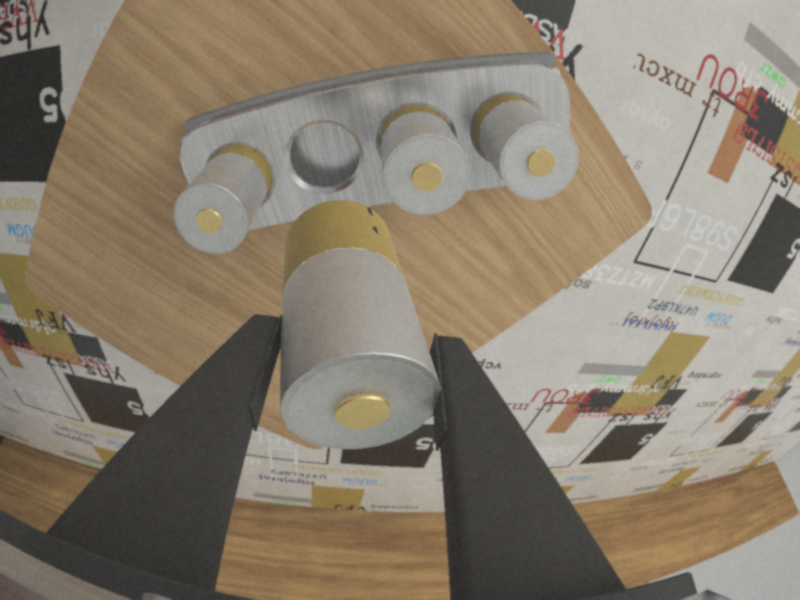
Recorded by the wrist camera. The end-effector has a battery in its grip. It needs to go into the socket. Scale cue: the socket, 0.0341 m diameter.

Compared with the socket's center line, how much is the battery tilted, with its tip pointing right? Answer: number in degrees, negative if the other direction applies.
-8
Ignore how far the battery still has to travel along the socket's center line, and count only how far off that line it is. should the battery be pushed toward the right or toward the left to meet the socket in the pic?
toward the left
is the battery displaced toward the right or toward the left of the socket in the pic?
toward the right
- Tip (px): (338, 246)
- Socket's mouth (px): (323, 158)
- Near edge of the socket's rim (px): (331, 124)
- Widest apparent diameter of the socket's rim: 71 px
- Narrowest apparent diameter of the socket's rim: 66 px
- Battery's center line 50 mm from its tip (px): (355, 369)
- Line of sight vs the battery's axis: 32 degrees
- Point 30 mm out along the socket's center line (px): (315, 182)
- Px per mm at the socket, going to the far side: 2.0
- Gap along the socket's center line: 76.8 mm
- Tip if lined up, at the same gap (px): (297, 242)
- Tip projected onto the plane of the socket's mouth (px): (350, 161)
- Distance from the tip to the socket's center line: 13.0 mm
